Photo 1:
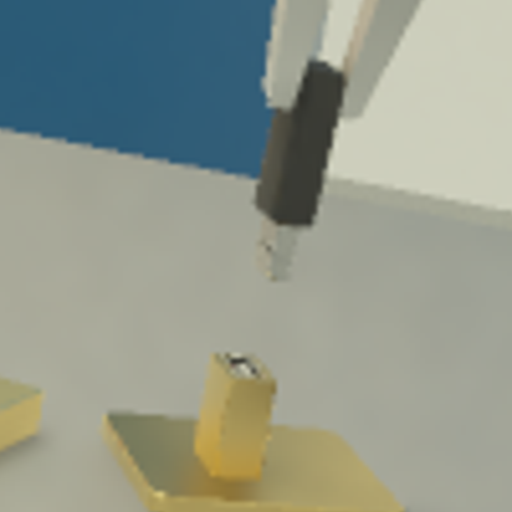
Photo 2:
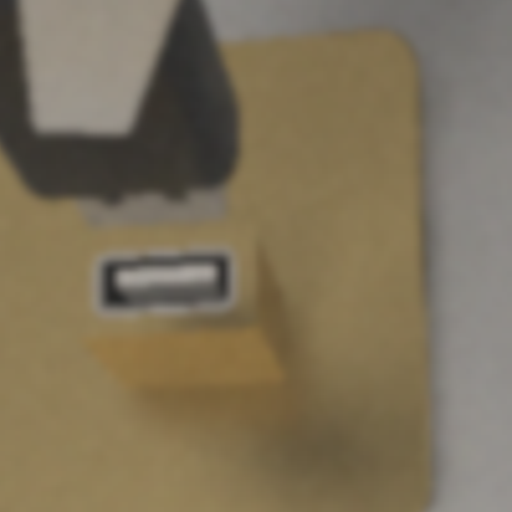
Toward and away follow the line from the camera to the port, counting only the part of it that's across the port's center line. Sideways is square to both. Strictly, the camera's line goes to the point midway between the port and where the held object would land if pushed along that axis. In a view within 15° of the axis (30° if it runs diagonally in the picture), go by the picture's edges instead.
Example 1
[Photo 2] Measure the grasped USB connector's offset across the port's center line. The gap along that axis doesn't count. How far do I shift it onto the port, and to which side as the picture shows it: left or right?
3 mm to the left
